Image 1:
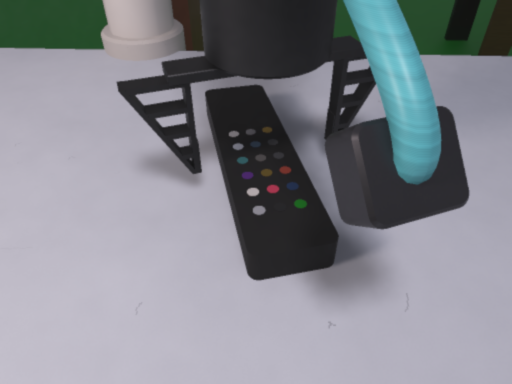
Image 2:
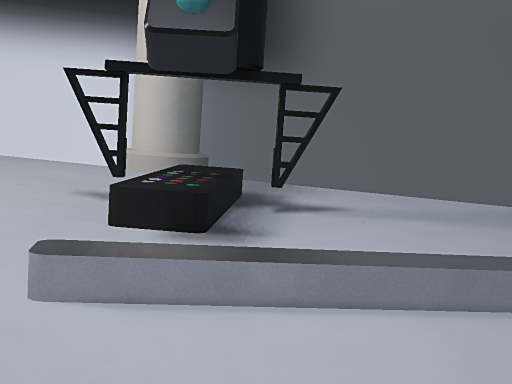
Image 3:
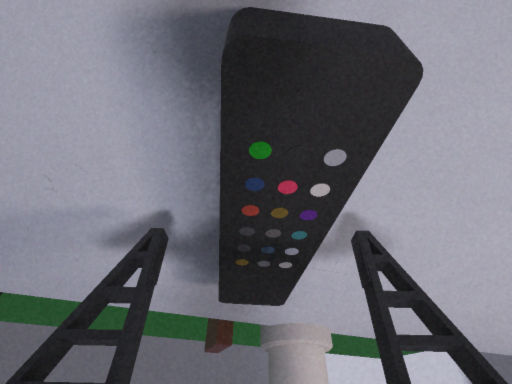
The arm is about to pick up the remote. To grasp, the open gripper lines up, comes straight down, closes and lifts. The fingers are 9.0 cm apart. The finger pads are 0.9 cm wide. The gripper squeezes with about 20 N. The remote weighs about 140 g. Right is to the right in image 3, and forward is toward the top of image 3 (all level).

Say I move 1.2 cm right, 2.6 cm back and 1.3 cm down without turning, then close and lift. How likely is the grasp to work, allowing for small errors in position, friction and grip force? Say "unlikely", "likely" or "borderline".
likely

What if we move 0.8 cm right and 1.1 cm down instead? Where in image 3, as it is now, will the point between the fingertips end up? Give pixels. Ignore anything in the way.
[274, 215]

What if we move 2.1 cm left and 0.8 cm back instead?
[217, 241]
